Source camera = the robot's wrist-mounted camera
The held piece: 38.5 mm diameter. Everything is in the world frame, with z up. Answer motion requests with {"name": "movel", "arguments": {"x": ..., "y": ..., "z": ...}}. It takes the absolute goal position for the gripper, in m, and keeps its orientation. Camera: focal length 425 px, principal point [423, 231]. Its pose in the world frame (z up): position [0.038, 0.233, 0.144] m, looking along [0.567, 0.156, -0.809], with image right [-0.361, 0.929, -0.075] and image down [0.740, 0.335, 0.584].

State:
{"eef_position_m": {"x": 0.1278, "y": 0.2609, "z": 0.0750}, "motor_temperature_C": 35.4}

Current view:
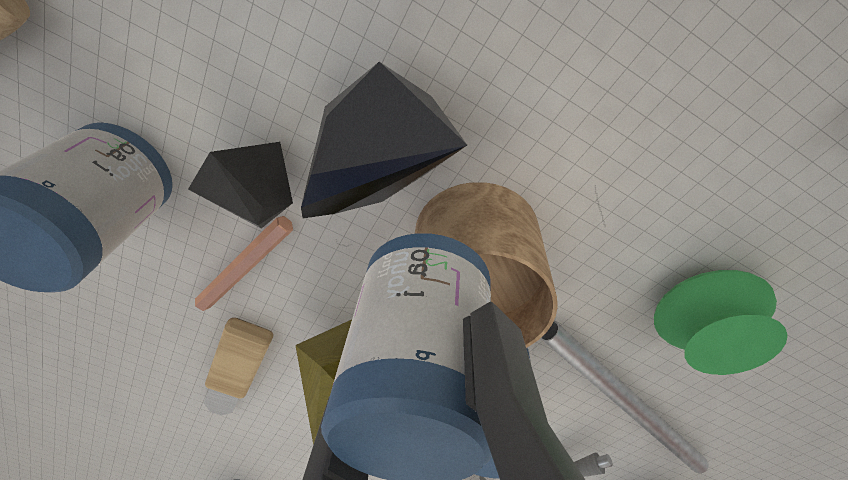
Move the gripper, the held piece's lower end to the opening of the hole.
{"name": "movel", "arguments": {"x": 0.1359, "y": 0.2825, "z": 0.0736}}
